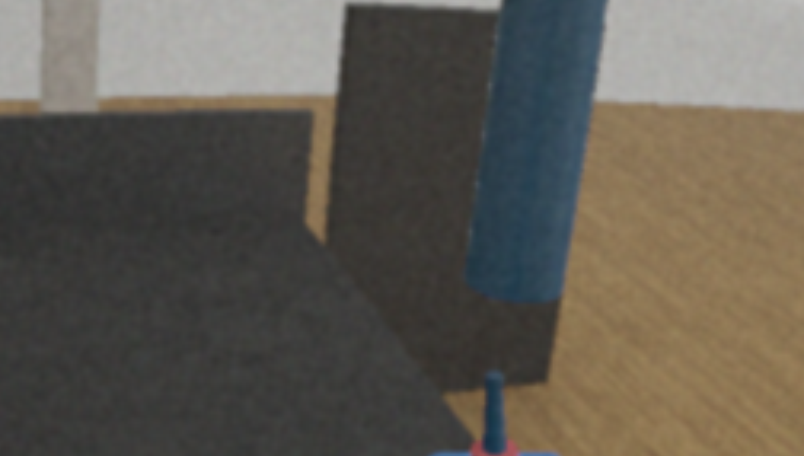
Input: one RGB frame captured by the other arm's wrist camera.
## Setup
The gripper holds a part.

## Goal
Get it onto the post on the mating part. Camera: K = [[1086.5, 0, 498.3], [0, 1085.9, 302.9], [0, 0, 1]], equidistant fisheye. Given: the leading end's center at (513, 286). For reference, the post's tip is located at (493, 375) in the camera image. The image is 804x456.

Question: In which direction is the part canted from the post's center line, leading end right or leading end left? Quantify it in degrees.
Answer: Left, 7.8 degrees
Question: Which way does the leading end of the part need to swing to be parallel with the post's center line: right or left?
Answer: Right
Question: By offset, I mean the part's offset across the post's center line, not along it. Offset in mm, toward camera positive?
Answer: 3.1 mm
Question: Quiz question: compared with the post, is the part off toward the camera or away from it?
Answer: Toward it
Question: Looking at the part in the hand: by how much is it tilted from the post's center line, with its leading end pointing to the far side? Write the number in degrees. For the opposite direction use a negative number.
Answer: -3.8
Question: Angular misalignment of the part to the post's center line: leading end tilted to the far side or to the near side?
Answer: Near side
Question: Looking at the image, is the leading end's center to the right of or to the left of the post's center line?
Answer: Right
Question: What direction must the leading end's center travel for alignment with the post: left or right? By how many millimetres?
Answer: Left, 2.3 mm
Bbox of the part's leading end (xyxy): [463, 268, 563, 304]
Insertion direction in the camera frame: [0.01, 0.91, 0.41]
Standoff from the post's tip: 12.7 mm
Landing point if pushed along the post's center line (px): (513, 387)
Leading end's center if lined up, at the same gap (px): (493, 275)
